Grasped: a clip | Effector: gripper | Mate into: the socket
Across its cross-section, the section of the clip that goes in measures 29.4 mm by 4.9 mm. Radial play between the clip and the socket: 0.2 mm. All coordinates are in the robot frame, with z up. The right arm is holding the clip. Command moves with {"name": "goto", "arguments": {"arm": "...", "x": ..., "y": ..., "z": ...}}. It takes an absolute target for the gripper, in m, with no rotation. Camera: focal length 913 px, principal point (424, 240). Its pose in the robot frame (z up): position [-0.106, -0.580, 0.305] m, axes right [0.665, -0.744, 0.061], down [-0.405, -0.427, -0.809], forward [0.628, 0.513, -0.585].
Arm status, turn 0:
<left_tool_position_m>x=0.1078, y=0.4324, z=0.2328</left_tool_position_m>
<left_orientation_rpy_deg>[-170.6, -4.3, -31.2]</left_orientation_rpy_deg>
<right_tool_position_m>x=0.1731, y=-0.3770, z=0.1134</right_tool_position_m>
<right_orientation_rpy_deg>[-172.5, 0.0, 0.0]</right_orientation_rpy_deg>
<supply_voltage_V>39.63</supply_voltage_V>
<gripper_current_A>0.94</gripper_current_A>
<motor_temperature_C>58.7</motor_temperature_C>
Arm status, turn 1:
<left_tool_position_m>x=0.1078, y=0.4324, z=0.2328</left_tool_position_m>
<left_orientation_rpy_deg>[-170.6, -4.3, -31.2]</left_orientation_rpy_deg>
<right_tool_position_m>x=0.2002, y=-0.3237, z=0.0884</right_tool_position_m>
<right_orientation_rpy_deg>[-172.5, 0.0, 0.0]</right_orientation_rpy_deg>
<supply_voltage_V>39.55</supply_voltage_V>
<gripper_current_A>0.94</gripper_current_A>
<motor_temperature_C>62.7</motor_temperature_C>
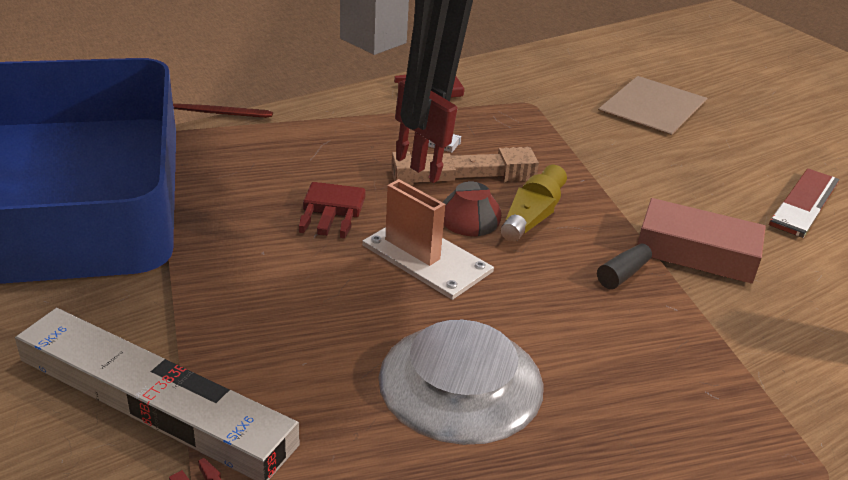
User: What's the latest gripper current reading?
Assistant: 0.94 A

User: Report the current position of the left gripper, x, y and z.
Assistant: x=0.1078, y=0.4324, z=0.2328

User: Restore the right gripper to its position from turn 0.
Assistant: {"name": "goto", "arguments": {"arm": "right", "x": 0.1731, "y": -0.3770, "z": 0.1134}}
